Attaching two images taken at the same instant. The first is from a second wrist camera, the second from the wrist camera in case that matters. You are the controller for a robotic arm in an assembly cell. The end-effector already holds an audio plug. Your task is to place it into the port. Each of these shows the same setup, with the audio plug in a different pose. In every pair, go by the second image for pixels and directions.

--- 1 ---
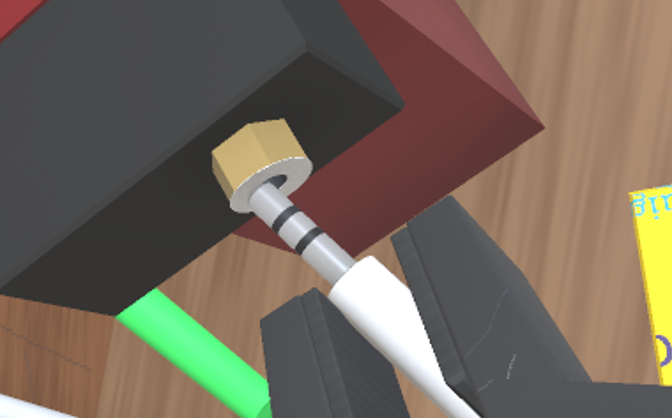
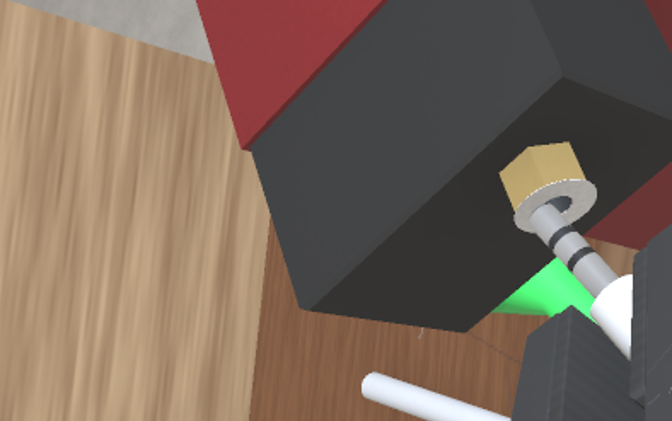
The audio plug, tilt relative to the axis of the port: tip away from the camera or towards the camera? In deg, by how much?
away, 1.2°
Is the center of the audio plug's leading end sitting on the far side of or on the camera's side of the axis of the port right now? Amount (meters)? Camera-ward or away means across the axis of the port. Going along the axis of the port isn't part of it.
camera's side, 0.0010 m
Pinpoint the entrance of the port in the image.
(555, 206)

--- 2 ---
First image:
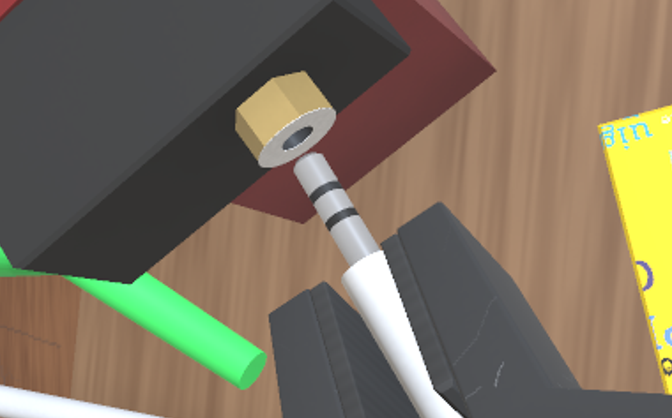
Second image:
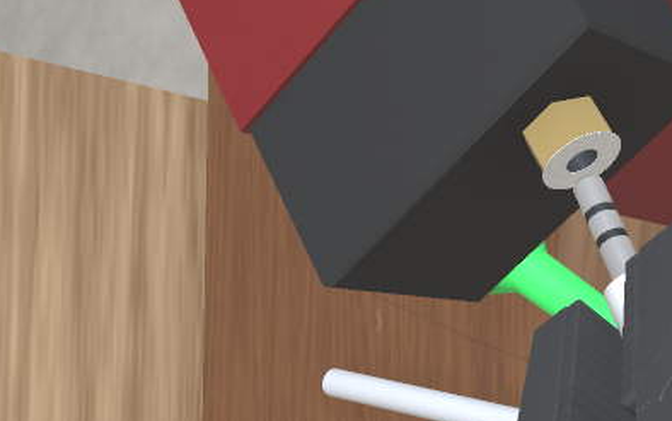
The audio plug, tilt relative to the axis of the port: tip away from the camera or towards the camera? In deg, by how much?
away, 2.7°
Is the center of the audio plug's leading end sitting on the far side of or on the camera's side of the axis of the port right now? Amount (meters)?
camera's side, 0.0007 m
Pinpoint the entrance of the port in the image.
(582, 160)

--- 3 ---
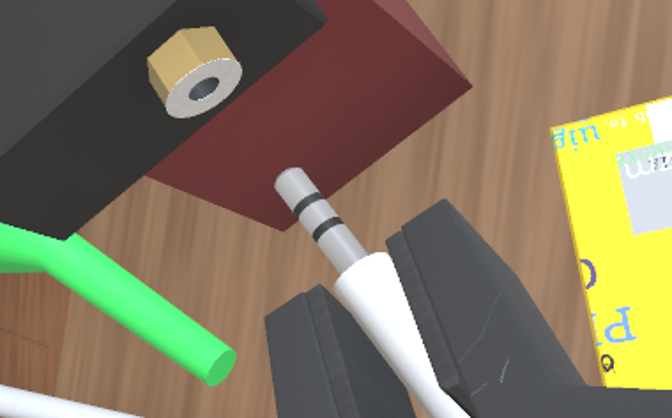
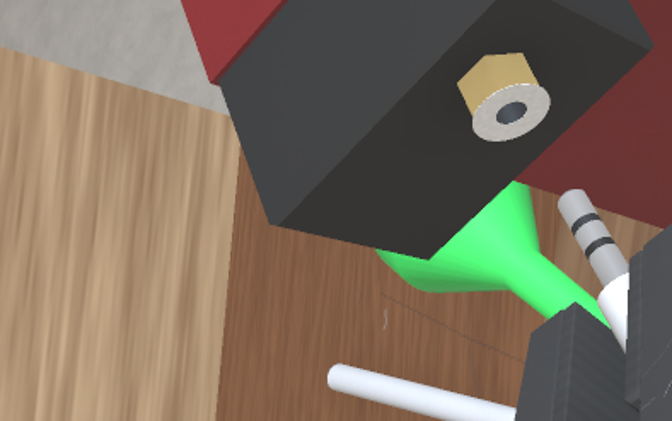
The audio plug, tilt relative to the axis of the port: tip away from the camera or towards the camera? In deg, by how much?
away, 1.8°
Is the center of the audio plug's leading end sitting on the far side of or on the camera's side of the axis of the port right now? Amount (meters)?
camera's side, 0.0025 m
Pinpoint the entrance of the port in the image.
(511, 112)
